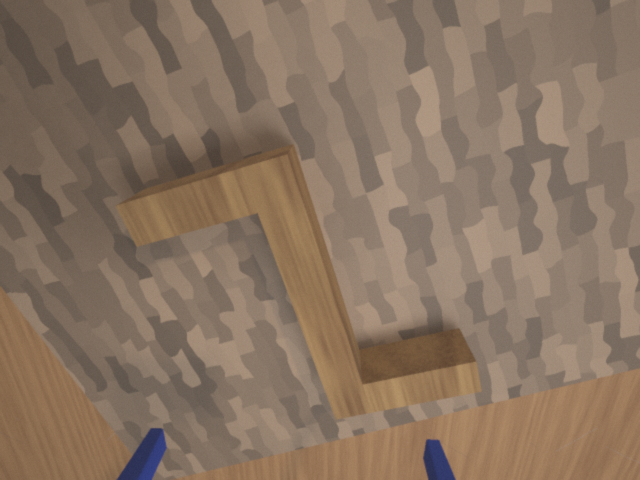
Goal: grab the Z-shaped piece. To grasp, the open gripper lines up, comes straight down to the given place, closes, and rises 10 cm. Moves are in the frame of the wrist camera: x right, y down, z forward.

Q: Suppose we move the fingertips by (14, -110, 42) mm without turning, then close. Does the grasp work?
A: No
